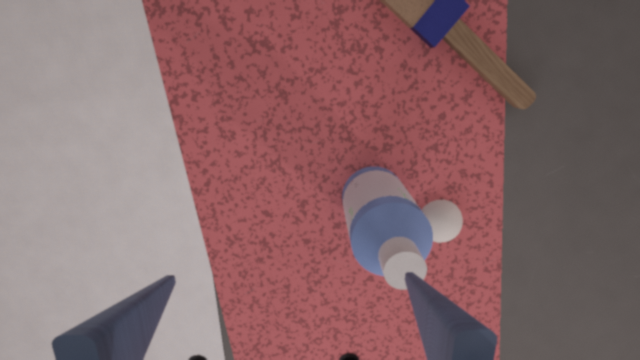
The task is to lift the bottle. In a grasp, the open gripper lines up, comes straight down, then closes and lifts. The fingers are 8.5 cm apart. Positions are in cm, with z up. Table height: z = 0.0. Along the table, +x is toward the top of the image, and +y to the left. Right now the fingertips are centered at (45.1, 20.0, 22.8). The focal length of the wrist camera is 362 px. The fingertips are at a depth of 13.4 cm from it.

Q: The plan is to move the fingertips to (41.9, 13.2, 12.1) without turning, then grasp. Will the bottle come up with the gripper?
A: No.

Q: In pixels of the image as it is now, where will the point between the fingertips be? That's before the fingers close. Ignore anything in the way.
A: (401, 230)

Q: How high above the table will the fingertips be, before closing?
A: 12.1 cm
